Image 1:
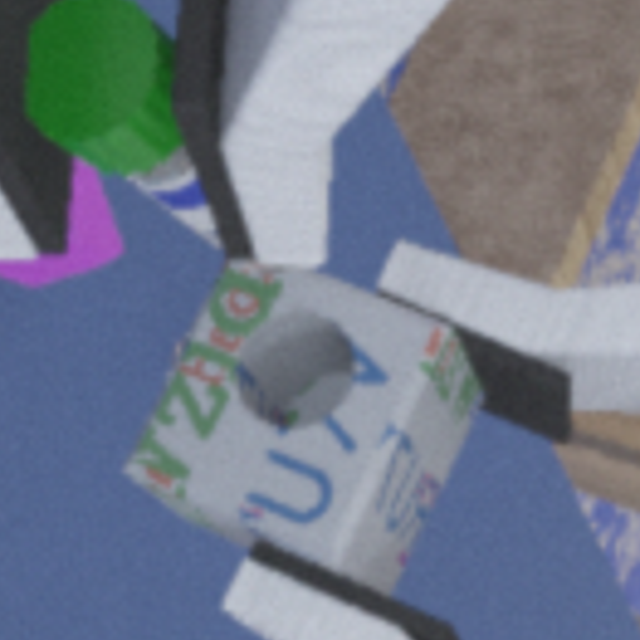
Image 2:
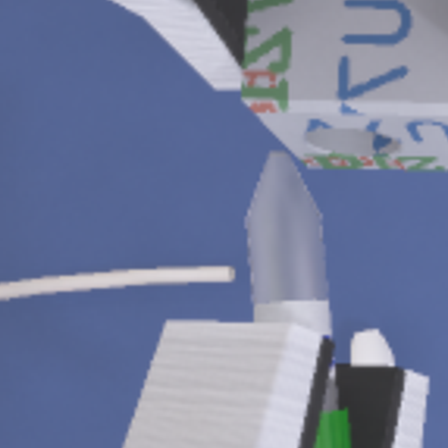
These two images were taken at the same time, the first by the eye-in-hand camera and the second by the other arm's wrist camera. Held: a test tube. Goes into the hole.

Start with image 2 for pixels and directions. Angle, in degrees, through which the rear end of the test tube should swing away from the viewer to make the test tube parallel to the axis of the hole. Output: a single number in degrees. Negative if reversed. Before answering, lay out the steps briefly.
If it were straight, the test tube would be seen about 73° from end-on
It's seen about 77° from end-on
Its rear end leans 77 - 73 = 4° away from the viewer, so its tip points toward the viewer
So: -4
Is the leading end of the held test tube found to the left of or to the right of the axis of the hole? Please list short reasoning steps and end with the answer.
Tip at [278, 153], hole at [352, 144]
Gap along the axis ≈ 0.3 mm
Pushed straight in, it lands at [278, 151]
Its miss has a component of 73.8 px to the left
Scale that way ≈ 7.99 px/mm
Offset = 73.8 / 7.99 = 9.2 mm
So: left
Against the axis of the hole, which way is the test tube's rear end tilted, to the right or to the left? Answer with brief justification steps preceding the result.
Tip at [278, 153]
20 mm back along its center line: [291, 303]
If it were straight, that would be at [268, 302]
The difference has a component of 22.8 px to the right
At about 8.05 px/mm, that's 22.8 / 8.05 = 2.8 mm
Its rear end leans asin(2.8 / 20) = 8° that way, so its tip points to the left
So: right
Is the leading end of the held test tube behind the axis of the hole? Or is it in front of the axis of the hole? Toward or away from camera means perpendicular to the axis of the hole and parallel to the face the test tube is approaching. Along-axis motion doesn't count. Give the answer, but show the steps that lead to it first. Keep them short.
Image 2: tip at [278, 153], hole at [352, 144]
Image 1: tip at [308, 257], hole at [293, 367]
Let g be the gap along the axis, d the offset away from image 2's camera, and s the offset to the right in image 2
s ≈ -9.2 mm
In image 2 it looks 2.2 mm out along the axis: 0.95 g + 0.3 d + 0.01 s = 2.2
In image 1 it looks 7.5 mm out along the axis: 0.43 g + 0.89 d - 0.17 s = 7.5
Solving: g = 0.4 mm, d = 6.5 mm
So: behind
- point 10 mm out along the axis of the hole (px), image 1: [264, 329]
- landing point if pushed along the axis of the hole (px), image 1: [309, 258]
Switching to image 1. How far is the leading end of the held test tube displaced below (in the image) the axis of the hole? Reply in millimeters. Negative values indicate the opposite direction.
-11.2
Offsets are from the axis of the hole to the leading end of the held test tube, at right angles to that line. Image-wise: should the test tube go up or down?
Down
